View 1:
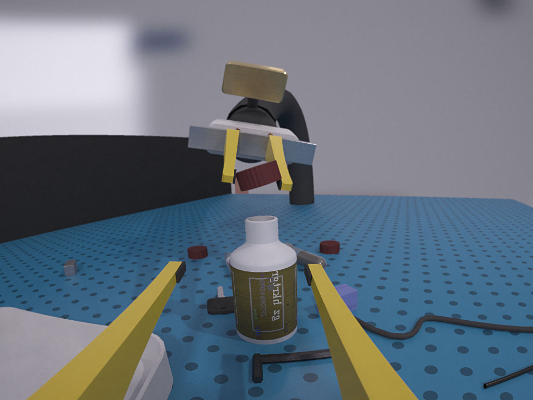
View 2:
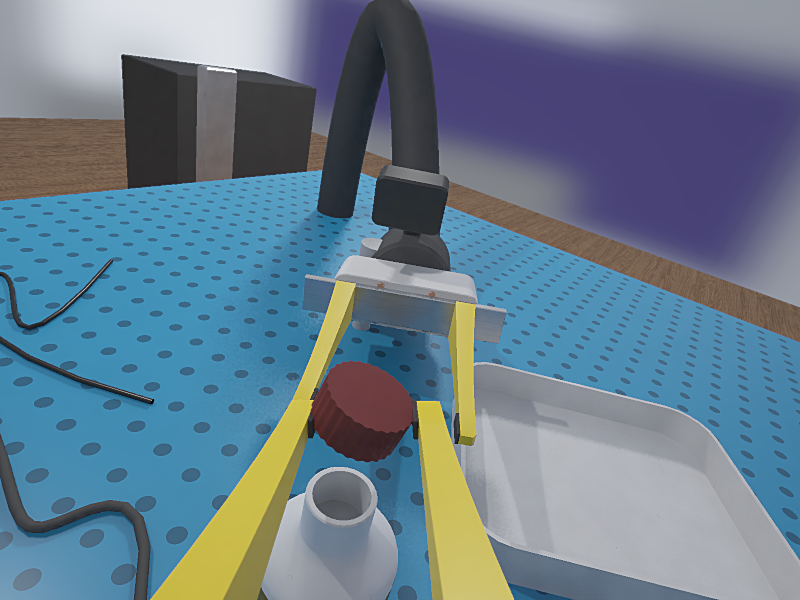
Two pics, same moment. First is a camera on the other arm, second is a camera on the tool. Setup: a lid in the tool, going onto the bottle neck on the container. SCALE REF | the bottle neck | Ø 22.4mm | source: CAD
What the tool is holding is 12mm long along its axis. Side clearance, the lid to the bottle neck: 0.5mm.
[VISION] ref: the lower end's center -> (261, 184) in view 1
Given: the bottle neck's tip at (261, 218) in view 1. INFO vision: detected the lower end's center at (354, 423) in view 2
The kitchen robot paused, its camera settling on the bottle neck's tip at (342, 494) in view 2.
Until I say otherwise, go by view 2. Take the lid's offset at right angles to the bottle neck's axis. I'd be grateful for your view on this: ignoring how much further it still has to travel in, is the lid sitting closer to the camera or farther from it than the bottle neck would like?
farther
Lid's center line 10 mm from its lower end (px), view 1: (256, 169)
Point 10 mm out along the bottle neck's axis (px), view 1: (260, 204)
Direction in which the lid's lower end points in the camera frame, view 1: [0.30, 0.94, 0.16]
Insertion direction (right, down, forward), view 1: [0.05, 0.99, 0.14]
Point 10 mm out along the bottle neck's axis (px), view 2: (347, 471)
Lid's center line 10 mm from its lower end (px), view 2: (368, 399)
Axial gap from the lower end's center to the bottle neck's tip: 23.6 mm
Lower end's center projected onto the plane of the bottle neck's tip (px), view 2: (342, 478)
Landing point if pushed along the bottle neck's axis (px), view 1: (262, 220)
